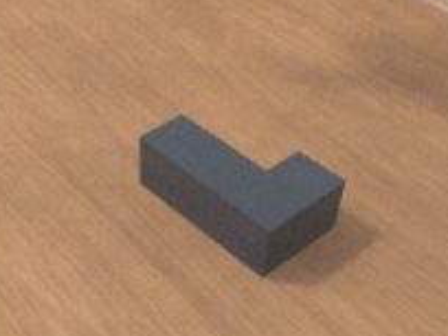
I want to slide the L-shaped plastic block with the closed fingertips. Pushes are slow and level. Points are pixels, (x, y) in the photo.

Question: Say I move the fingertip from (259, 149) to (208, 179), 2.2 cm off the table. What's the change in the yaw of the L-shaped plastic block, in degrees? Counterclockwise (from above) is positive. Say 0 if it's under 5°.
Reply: 23
